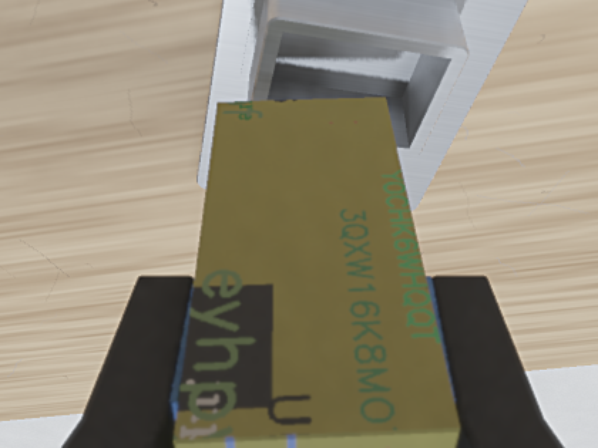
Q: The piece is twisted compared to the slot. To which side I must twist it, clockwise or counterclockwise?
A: Clockwise
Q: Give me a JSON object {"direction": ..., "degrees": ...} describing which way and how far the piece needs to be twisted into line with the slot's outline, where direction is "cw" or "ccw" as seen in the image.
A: {"direction": "cw", "degrees": 12}
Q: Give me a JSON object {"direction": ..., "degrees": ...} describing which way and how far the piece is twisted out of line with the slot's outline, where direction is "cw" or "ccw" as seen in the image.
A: {"direction": "ccw", "degrees": 12}
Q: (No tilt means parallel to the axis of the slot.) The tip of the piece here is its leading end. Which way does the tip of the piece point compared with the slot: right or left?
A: Left
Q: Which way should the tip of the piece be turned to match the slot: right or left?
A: Right
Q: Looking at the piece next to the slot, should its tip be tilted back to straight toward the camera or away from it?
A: Its tip should be tilted back toward the camera.
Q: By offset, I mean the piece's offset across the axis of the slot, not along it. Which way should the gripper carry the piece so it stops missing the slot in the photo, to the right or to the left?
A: It should carry it to the right.
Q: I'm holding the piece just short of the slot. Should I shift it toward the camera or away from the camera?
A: I should shift it toward the camera.
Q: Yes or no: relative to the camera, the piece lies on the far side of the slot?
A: Yes
